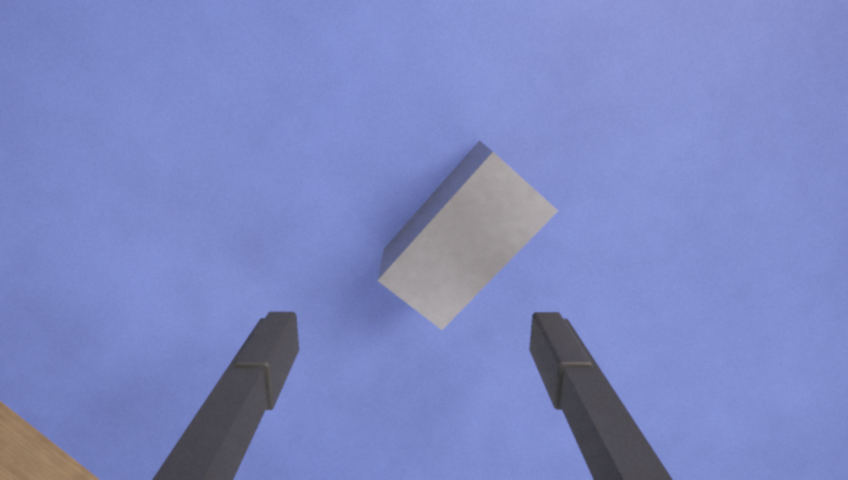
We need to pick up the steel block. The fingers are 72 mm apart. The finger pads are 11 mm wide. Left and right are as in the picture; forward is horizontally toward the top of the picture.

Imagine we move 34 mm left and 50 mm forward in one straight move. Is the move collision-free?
No

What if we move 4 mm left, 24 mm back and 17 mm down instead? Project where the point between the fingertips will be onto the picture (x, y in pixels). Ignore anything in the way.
(403, 368)
